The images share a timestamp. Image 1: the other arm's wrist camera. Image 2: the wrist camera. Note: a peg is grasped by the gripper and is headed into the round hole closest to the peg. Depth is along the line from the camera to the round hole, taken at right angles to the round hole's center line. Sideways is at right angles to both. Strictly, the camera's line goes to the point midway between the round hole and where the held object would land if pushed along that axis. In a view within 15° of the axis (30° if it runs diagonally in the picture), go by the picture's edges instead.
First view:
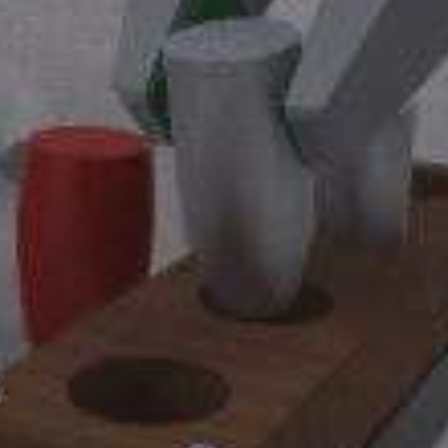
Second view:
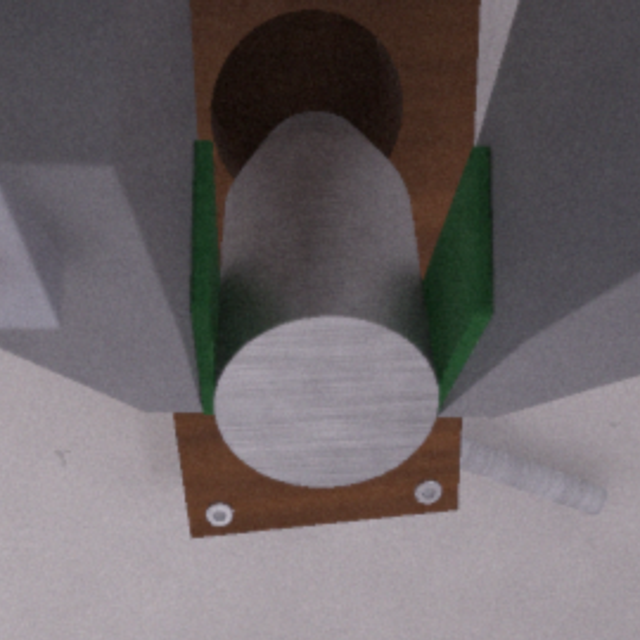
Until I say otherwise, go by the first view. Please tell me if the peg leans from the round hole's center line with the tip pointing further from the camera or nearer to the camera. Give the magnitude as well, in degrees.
7° further

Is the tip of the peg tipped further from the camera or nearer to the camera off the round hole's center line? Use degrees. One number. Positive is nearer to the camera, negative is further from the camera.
-7

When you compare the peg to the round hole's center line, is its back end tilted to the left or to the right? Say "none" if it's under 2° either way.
left

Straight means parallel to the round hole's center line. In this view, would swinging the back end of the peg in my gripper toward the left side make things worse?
Yes

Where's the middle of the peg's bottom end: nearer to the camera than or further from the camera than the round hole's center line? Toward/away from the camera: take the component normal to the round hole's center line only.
nearer

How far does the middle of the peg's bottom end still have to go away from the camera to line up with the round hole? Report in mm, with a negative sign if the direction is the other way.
5.5
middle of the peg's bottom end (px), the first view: (256, 297)
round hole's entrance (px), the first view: (266, 298)
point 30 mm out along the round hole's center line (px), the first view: (278, 144)
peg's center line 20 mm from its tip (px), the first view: (247, 198)
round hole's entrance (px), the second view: (307, 115)
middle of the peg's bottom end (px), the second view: (314, 163)
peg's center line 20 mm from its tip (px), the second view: (318, 247)
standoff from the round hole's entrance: 2.2 mm
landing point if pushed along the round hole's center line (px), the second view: (312, 157)
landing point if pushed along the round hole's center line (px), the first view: (255, 308)
